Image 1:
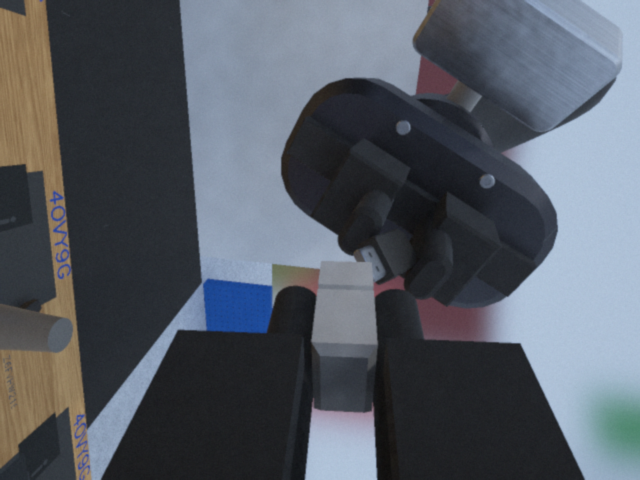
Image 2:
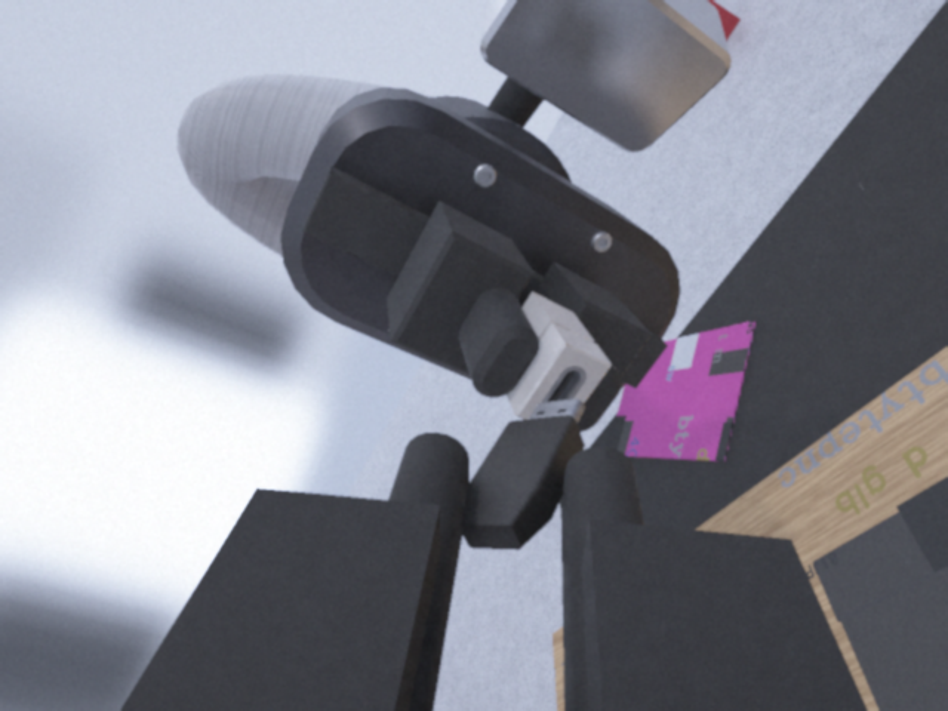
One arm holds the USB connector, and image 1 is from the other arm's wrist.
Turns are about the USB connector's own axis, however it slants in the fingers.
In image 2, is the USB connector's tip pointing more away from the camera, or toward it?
Away
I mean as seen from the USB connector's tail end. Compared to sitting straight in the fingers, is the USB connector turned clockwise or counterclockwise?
Counterclockwise
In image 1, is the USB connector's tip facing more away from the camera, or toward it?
Toward
